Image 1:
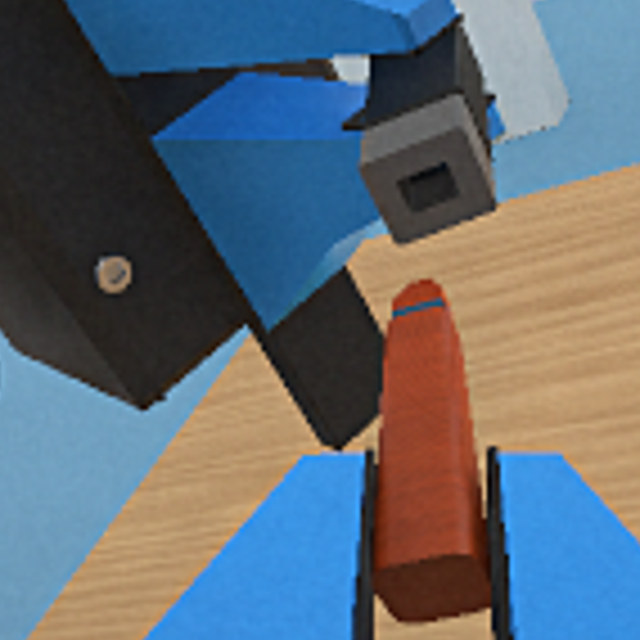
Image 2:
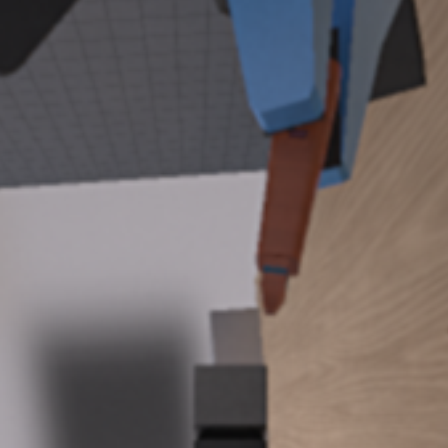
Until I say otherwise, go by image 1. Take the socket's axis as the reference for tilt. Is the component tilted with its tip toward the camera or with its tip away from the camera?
It's tilted 10° with its tip toward the camera.

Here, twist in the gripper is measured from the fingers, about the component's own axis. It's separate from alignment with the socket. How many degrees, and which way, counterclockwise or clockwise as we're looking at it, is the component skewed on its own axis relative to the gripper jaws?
18 degrees counterclockwise

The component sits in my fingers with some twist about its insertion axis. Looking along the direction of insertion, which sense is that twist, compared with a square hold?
Counterclockwise

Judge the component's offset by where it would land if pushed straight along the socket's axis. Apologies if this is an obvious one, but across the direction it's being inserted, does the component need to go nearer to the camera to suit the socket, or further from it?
nearer

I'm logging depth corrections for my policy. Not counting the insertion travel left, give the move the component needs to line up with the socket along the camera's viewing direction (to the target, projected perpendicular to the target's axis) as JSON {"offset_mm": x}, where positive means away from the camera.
{"offset_mm": -5}

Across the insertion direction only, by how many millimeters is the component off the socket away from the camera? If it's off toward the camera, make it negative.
+5 mm

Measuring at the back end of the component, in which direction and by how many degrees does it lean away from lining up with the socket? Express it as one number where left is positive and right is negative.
-2°

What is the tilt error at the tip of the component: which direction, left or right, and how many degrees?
Left, 2°
